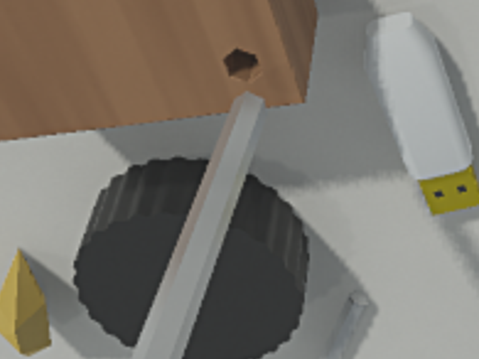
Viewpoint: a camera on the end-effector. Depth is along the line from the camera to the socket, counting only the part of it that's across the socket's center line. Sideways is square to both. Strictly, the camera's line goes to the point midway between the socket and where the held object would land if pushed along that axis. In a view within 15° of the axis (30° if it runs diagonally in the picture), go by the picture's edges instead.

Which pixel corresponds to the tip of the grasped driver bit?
(251, 104)
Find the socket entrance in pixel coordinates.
(242, 66)
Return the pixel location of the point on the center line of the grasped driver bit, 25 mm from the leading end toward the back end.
(214, 204)
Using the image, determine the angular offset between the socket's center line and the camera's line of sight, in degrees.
33
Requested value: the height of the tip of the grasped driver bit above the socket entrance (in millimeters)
7
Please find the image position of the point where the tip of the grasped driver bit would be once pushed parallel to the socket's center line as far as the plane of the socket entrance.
(256, 82)
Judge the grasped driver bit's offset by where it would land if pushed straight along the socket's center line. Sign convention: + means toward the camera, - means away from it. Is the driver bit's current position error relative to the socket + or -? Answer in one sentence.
The error is -.
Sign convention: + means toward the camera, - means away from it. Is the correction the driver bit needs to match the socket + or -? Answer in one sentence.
The correction is +.
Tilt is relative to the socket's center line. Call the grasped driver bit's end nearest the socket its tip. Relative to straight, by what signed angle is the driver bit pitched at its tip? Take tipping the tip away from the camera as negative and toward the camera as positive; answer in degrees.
+3°
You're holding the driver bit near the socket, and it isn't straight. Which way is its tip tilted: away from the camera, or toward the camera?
toward
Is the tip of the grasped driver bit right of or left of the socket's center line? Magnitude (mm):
3 mm right
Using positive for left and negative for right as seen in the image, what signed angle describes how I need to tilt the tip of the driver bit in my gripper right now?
5°
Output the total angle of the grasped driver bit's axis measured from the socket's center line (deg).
6
